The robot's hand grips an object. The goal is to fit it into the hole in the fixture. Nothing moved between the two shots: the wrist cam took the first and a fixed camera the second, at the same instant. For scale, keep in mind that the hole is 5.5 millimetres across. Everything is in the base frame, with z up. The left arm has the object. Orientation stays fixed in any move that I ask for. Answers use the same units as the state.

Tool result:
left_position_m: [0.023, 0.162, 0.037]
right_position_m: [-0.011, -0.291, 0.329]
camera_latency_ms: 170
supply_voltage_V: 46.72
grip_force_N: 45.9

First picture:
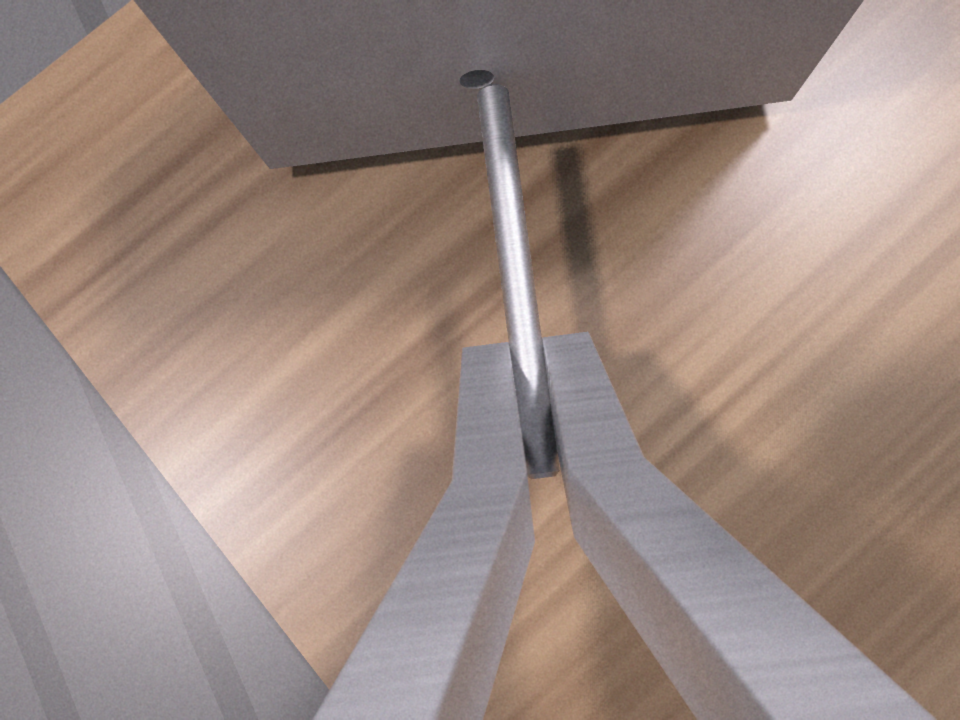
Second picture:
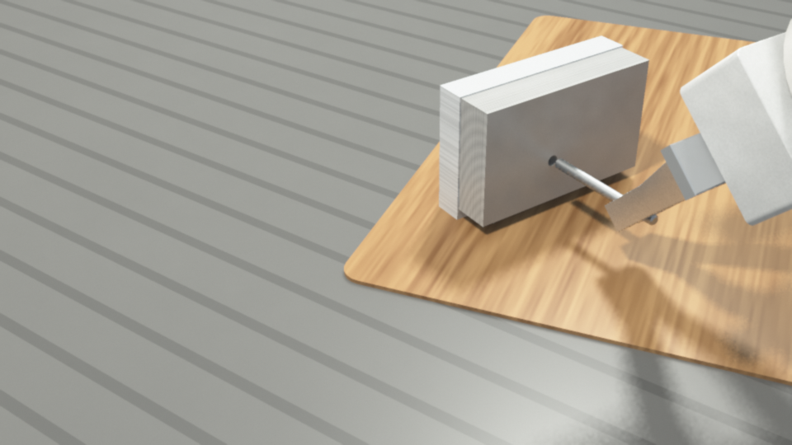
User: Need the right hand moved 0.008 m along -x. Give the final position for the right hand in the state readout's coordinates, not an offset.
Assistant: [-0.019, -0.291, 0.329]
